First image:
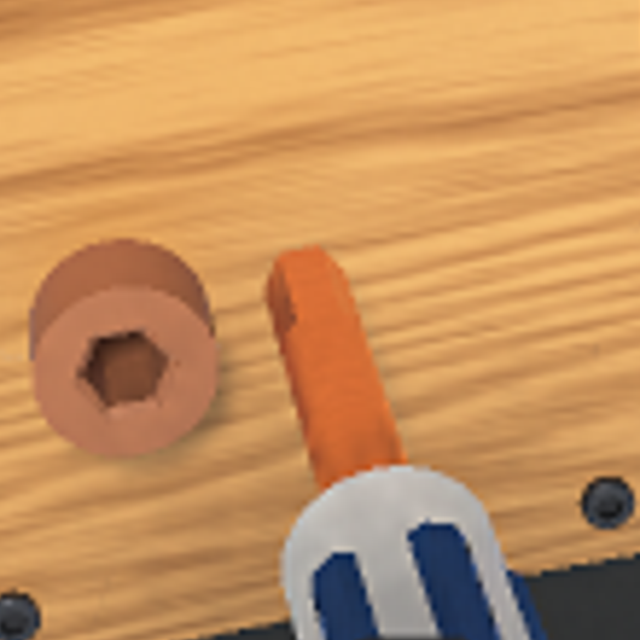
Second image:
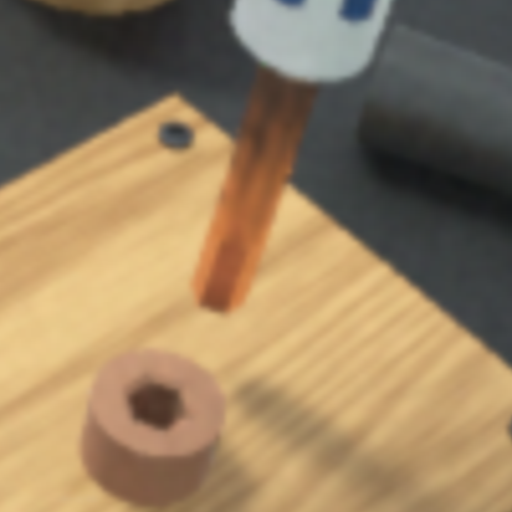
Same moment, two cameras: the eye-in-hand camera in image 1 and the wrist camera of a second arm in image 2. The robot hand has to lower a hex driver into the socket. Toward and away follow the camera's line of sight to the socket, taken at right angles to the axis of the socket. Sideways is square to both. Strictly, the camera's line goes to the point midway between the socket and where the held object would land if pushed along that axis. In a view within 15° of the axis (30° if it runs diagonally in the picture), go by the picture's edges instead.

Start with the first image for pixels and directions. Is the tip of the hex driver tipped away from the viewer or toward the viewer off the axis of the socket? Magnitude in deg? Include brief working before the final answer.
Tip at (303, 278)
30 mm back along its center line: (373, 512)
If it were straight, that would be at (361, 495)
The difference has a component of 19.1 px away from the viewer
At about 14.23 px/mm, that's 19.1 / 14.23 = 1.3 mm
Its back end leans asin(1.3 / 30) = 2° that way, so its tip points toward the viewer
=> 2° toward
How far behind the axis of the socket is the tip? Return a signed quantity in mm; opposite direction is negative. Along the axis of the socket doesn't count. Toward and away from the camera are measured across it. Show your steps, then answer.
The first image: tip at (303, 278), socket at (125, 373)
The second image: tip at (217, 296), socket at (158, 401)
Let g be the gap along the axis, d the offset away from the first image's camera, and s the offset to the right in the first image
s ≈ 13.4 mm
In the first image it looks -4.6 mm out along the axis: 0.47 g + 0.88 d - 0.06 s = -4.6
In the second image it looks 11.6 mm out along the axis: 0.66 g - 0.41 d + 0.63 s = 11.6
Solving: g = 1.6 mm, d = -5.2 mm
=> -5.2
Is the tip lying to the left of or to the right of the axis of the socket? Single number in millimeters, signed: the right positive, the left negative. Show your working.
Tip at (303, 278), socket at (125, 373)
Gap along the axis ≈ 1.6 mm
Pushed straight in, it lands at (301, 268)
Its miss has a component of 192.1 px to the right
Scale that way ≈ 14.33 px/mm
Offset = 192.1 / 14.33 = 13.4 mm
=> 13.4
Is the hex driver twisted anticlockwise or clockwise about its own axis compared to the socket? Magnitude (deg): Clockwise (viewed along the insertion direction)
2° anticlockwise
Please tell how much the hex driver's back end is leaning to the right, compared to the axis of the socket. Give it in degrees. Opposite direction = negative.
1
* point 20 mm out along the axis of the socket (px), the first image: (145, 517)
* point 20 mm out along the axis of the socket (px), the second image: (195, 256)
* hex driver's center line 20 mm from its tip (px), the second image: (264, 153)
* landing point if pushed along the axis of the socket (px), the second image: (214, 307)
